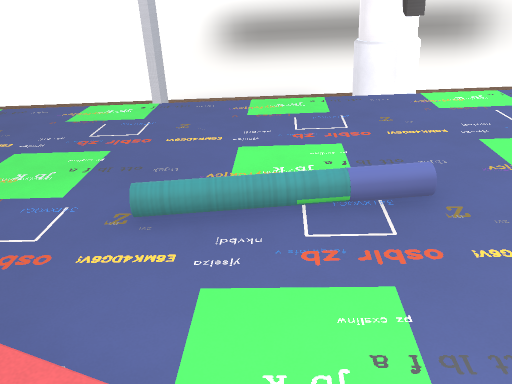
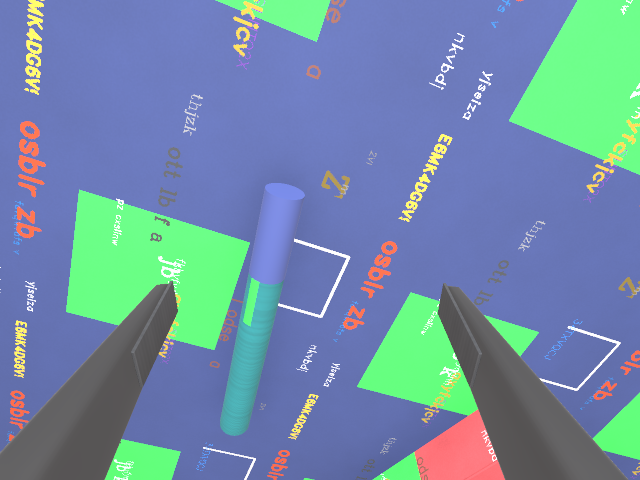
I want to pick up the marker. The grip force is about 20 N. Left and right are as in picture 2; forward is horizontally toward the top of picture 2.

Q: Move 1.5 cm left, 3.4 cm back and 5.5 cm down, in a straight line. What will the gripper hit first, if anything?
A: Nothing

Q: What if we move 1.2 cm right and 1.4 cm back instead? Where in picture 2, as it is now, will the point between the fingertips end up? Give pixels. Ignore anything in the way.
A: (357, 339)

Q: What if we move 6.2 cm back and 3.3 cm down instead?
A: (311, 378)

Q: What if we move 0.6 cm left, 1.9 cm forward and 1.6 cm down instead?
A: (283, 200)

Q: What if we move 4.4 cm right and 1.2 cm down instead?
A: (469, 269)
